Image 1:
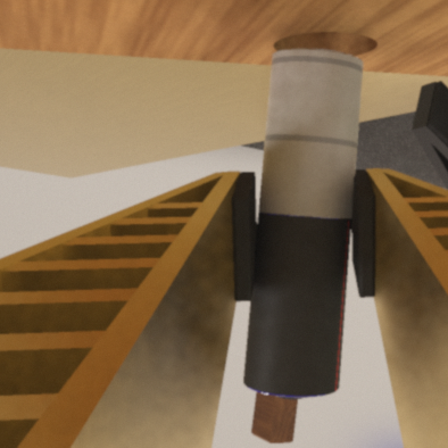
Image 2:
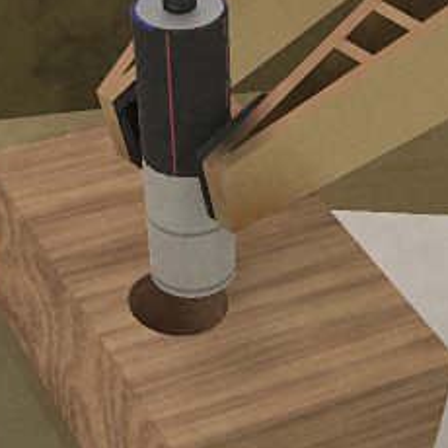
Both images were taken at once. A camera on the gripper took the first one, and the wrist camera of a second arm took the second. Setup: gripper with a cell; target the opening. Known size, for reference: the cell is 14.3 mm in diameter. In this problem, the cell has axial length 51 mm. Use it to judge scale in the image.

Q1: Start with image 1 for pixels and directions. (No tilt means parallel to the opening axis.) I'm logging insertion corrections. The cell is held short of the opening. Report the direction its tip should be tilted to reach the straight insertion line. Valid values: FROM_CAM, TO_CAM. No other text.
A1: FROM_CAM
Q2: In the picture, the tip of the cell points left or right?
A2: right
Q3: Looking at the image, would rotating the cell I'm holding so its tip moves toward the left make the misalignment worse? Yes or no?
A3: No
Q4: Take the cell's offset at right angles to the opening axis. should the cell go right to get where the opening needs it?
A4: yes
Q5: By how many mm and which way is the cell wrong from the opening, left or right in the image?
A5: 1.2 mm left
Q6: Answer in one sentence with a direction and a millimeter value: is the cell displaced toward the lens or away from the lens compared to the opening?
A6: It is displaced 4.7 mm toward the lens.
